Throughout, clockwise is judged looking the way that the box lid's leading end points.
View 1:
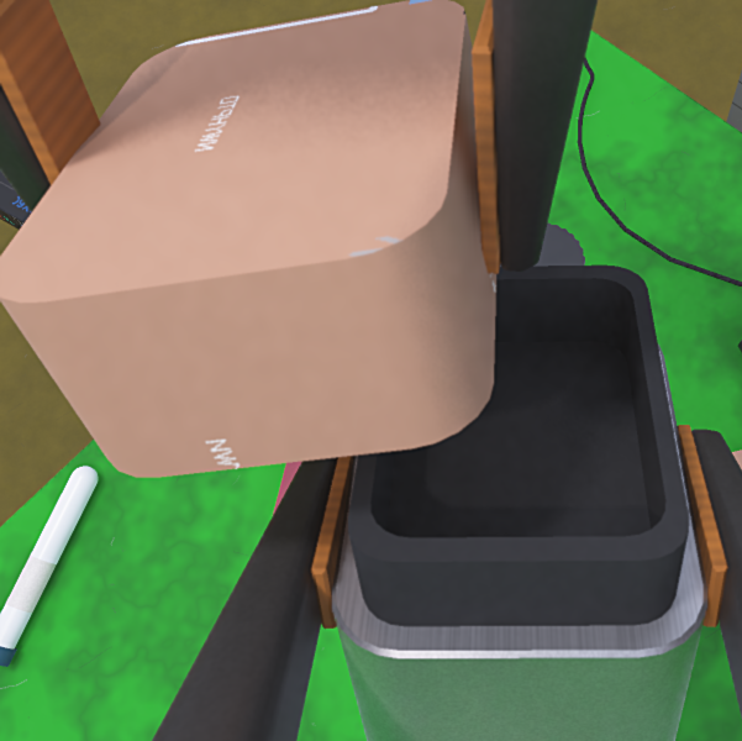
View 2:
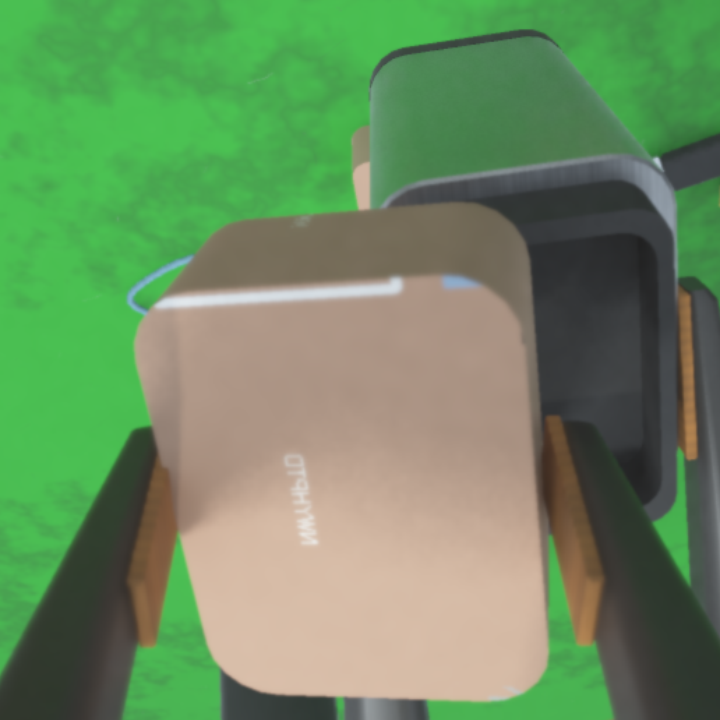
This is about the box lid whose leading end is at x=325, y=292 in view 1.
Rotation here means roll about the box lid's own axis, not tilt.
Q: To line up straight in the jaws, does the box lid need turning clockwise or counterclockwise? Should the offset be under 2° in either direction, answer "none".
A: Clockwise
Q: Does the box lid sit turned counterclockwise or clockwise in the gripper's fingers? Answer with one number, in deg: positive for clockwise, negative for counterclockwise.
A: -7
